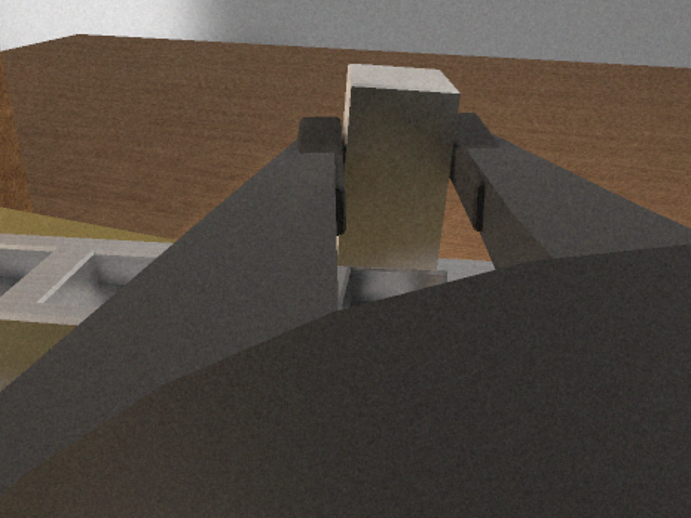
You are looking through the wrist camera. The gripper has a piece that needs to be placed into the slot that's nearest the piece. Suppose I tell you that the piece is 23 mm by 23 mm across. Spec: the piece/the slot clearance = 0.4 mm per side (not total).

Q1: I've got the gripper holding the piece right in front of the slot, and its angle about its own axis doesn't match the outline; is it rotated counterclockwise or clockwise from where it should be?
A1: It's rotated 10° counterclockwise from where it should be.

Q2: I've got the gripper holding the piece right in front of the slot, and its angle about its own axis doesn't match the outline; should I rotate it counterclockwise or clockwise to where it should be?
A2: Rotate it 10° clockwise.

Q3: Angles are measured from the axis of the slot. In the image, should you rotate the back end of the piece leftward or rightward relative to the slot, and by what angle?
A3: Leftward, 5°

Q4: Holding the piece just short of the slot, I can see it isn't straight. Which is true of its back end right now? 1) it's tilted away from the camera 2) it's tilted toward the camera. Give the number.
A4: 1

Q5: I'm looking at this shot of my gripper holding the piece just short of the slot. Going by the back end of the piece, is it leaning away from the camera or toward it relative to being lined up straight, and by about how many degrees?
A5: Away from the camera, 2°

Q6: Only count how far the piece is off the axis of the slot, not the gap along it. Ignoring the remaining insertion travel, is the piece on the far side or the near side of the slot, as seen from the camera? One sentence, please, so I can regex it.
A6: It is on the far side.

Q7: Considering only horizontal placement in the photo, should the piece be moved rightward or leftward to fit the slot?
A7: It should be moved rightward.

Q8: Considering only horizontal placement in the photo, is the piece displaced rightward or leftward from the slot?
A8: It's displaced leftward.

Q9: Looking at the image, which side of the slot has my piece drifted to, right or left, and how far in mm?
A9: Left, 2.8 mm
